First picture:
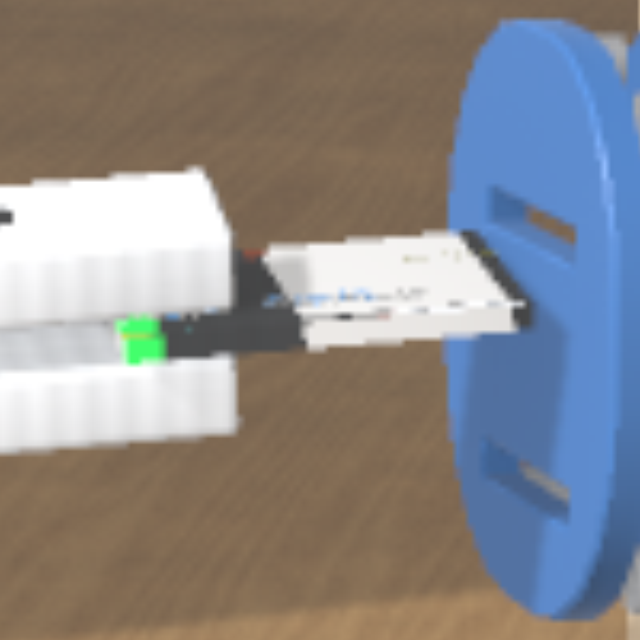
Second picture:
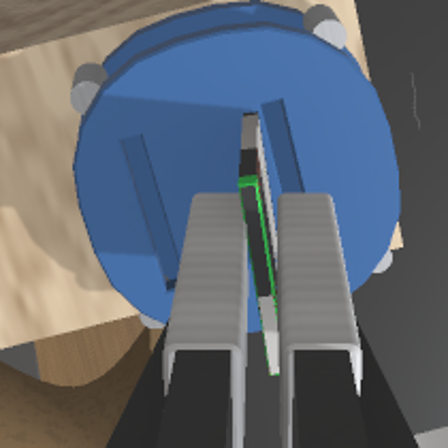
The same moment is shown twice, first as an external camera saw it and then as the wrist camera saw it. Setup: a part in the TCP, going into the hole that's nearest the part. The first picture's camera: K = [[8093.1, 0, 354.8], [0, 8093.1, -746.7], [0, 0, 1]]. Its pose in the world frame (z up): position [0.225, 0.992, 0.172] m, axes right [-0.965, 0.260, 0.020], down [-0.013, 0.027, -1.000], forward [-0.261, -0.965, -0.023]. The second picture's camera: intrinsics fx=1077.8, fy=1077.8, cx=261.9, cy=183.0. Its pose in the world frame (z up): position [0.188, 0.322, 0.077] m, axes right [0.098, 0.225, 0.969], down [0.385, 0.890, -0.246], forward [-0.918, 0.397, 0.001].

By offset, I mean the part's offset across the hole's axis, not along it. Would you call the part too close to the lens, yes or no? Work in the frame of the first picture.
No
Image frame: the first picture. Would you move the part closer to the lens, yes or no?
Yes
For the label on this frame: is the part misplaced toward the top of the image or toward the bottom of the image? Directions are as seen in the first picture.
Bottom
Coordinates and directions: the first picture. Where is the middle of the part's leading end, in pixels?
x=506, y=279
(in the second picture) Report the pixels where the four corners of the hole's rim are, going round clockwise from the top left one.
x=260, y=105, x=280, y=100, x=317, y=253, x=298, y=258
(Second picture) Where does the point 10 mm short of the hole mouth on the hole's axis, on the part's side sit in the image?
x=298, y=209
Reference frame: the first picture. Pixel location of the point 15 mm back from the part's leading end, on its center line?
x=318, y=294
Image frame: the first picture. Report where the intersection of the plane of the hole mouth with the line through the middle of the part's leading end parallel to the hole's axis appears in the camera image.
x=527, y=278
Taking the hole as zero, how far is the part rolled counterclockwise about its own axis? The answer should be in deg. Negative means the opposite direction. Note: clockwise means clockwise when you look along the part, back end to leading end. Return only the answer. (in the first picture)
-5
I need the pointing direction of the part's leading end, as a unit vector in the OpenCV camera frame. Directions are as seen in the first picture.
[0.98, -0.06, 0.16]
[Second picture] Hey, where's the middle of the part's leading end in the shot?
x=263, y=192
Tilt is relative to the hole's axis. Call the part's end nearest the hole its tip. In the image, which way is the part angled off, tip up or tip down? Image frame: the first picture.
Tip up
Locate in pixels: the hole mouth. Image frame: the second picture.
x=289, y=181
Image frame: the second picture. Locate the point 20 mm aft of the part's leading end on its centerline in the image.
x=263, y=244
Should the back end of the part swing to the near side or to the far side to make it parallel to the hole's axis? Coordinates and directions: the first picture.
Near side
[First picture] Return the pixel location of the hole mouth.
x=529, y=226
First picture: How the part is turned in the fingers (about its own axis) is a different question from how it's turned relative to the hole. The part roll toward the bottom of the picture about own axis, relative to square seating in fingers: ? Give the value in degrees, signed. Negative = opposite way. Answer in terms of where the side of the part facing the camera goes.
-8
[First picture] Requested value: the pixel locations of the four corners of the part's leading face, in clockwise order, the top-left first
x=478, y=230, x=535, y=302, x=536, y=329, x=479, y=256
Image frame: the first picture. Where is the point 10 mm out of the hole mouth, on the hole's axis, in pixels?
x=406, y=228
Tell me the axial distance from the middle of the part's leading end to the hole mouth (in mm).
2
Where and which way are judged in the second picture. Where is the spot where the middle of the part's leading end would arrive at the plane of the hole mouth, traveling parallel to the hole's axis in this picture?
x=261, y=188
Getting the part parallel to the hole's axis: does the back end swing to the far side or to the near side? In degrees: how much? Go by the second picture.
6° to the far side
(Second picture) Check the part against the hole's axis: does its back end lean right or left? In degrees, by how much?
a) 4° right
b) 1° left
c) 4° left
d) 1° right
c
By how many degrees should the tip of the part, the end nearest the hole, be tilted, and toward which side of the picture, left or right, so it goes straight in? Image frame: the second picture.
4° to the left
